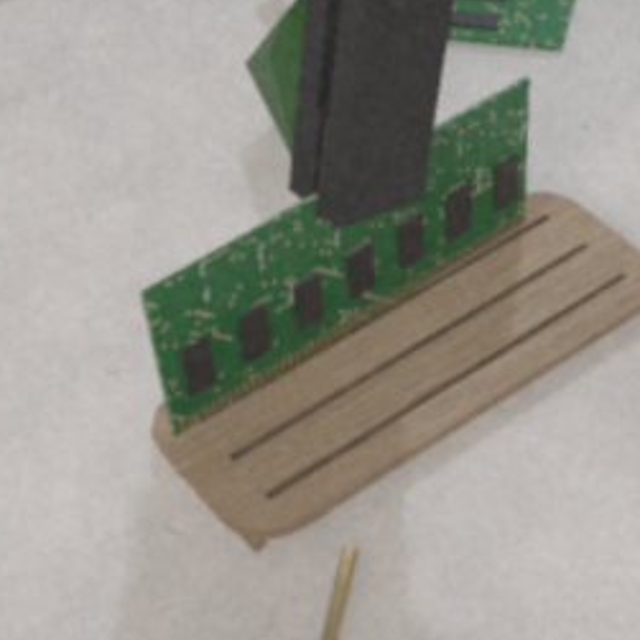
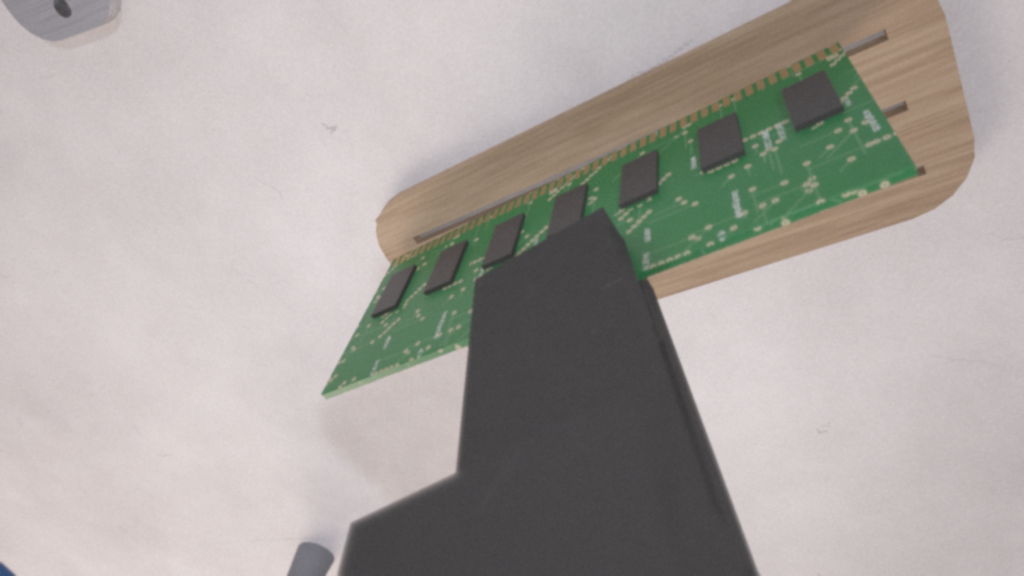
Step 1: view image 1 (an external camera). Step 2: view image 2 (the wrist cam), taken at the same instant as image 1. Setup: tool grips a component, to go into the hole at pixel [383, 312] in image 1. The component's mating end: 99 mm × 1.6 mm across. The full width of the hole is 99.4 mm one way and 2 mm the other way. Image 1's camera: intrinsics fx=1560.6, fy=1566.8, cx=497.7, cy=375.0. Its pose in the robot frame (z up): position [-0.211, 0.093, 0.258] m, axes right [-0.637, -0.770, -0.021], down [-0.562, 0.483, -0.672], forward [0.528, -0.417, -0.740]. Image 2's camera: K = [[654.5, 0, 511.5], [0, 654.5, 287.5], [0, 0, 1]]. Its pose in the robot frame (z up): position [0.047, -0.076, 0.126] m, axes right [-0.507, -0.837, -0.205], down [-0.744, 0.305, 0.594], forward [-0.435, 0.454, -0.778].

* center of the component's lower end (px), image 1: [359, 321]
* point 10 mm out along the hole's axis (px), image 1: [380, 280]
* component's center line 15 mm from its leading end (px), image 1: [355, 274]
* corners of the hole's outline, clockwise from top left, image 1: [203, 413], [539, 217], [545, 221], [208, 419]
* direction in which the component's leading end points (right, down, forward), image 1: [-0.01, 0.66, 0.75]
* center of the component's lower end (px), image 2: [578, 172]
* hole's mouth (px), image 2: [609, 155]
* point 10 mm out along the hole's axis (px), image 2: [604, 179]
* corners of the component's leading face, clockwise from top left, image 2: [401, 255], [821, 49], [824, 57], [405, 260]
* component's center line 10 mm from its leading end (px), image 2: [573, 198]
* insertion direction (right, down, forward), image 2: [0.21, -0.59, 0.78]
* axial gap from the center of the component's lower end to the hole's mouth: 2 mm
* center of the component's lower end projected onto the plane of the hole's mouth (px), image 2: [579, 168]
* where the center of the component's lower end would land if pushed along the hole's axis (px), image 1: [359, 326]

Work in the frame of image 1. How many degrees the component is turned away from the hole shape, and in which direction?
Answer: 2.2° counterclockwise

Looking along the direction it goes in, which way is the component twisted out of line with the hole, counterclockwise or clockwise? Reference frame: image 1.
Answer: It's twisted 2.2° counterclockwise out of line.

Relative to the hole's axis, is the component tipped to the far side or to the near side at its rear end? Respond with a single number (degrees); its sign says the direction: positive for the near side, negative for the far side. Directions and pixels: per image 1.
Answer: 1.5

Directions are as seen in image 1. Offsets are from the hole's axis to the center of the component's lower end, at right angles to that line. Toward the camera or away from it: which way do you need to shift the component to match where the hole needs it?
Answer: Away

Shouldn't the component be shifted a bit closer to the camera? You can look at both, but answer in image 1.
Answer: No
